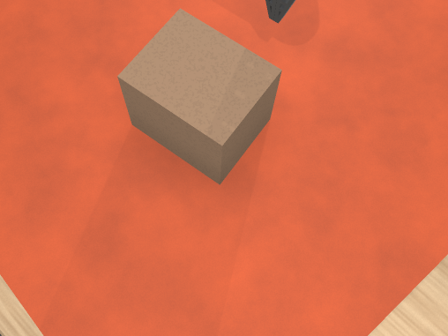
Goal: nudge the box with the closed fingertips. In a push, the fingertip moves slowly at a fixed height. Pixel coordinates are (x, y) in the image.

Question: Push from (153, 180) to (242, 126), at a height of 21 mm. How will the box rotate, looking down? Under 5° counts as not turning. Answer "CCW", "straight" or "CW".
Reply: CCW
